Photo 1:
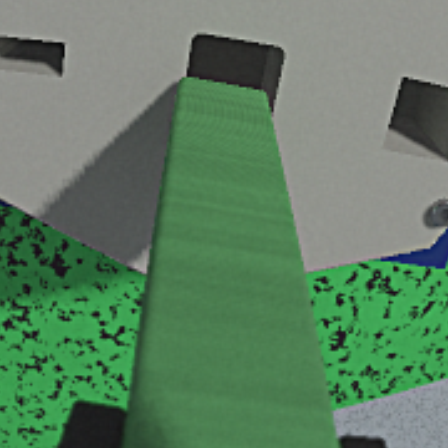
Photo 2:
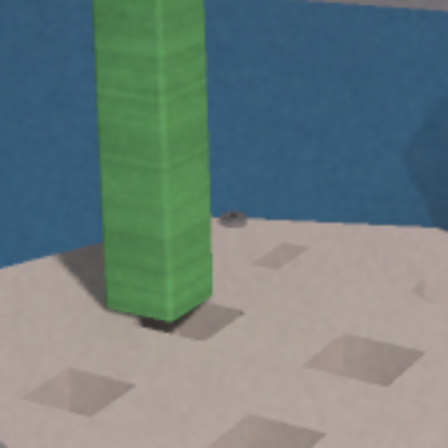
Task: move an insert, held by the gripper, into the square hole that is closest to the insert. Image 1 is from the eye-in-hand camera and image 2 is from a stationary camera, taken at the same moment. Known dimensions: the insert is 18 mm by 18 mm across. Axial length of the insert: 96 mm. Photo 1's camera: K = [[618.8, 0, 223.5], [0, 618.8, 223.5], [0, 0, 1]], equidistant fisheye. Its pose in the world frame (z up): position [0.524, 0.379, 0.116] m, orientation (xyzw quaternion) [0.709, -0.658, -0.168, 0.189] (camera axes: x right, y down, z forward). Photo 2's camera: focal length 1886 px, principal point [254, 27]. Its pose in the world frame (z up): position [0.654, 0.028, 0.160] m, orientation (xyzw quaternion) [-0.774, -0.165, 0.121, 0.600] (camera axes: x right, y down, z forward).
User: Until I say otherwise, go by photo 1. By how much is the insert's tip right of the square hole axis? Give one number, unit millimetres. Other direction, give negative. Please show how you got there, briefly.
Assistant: Tip at [215, 124], square hole at [231, 84]
Gap along the axis ≈ 1.6 mm
Pushed straight in, it lands at [215, 121]
Its miss has a component of 17.4 px left
Scale that way ≈ 4.92 px/mm
Offset = 17.4 / 4.92 = 3.5 mm
Answer: -3.5
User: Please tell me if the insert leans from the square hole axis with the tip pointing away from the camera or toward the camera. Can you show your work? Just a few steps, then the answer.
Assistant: If it were straight, the insert would be seen about 20° from end-on
It's seen about 22° from end-on
Its rear end leans 22 - 20 = 2° away from the camera, so its tip points toward the camera
Answer: Toward
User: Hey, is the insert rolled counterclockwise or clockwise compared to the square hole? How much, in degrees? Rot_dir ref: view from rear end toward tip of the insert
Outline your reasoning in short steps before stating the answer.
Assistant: Across its tip, its midline runs from [172, 116] to [258, 132]
Matched to the square hole, that would run from [171, 118] to [258, 131]
So it's rolled about 2° clockwise
Answer: 2 degrees clockwise
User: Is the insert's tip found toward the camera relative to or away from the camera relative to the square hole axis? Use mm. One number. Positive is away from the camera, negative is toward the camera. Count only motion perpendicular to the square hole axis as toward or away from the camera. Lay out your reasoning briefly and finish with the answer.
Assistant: Photo 1: tip at [215, 124], square hole at [231, 84]
Photo 2: tip at [159, 300], square hole at [188, 317]
Let g be the gap along the axis, d the offset away from photo 1's camera, and s the offset to the right in photo 1
s ≈ -3.5 mm
In photo 1 it looks 8.0 mm out along the axis: 0.28 g + 0.96 d + 0.05 s = 8.0
In photo 2 it looks 3.8 mm out along the axis: 0.92 g + 0.13 d - 0.37 s = 3.8
Solving: g = 1.6 mm, d = 8.1 mm
Answer: 8.1
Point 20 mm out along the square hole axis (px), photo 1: [234, 117]
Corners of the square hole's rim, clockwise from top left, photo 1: [192, 31], [286, 47], [268, 134], [178, 120]
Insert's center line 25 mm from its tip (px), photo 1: [215, 181]
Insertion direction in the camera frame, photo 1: [-0.01, -0.49, 0.87]
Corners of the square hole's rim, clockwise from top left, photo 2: [129, 323], [174, 294], [247, 311], [204, 341]
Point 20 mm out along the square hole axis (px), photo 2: [188, 231]
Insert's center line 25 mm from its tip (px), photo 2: [155, 193]
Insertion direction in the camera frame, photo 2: [-0.01, 0.97, 0.25]
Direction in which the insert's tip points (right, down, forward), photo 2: [0.02, 0.97, 0.24]
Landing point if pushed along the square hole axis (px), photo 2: [159, 307]
